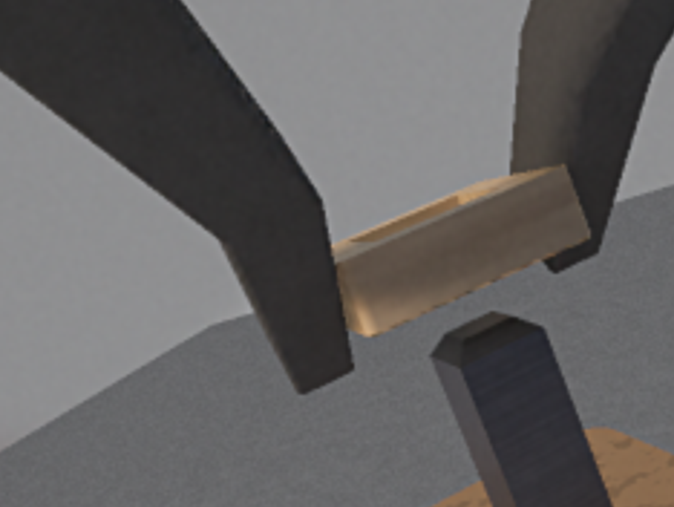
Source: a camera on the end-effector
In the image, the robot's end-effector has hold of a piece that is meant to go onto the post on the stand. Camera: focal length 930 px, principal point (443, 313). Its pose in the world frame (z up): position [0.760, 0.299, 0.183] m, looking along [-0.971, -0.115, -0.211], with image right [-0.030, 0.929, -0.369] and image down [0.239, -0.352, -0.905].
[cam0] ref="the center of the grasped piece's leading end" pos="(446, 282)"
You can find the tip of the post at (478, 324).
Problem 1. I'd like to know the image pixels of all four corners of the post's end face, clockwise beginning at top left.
(444, 333), (491, 310), (512, 315), (463, 339)
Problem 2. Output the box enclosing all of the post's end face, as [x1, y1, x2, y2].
[444, 310, 512, 339]
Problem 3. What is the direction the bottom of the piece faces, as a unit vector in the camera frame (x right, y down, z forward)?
[0.37, 0.91, 0.18]
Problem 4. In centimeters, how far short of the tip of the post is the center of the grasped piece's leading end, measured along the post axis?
0.38 cm
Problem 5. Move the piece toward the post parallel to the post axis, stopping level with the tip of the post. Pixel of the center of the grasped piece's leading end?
(460, 316)
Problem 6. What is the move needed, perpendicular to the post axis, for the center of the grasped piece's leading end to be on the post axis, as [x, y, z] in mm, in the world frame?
[5.8, 1.9, 0.0]
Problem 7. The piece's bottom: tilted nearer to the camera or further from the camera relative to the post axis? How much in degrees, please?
nearer, 2°
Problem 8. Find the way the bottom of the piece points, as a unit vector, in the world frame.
[0.03, 0.00, -1.00]
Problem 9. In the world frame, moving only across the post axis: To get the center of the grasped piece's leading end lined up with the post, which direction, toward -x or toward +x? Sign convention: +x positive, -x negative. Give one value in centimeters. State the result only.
0.58
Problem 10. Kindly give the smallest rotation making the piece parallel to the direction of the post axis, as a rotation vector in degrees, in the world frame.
[0, 2, 0]
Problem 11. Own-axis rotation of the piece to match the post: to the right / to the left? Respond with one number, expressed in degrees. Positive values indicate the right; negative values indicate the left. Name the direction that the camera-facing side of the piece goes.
0
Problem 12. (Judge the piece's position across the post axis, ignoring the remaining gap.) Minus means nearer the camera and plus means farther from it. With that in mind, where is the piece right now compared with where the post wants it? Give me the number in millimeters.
+6.0 mm
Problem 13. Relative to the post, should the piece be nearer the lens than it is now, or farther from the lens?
Nearer
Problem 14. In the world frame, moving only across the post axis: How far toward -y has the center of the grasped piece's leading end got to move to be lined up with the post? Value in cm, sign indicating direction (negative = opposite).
-0.19
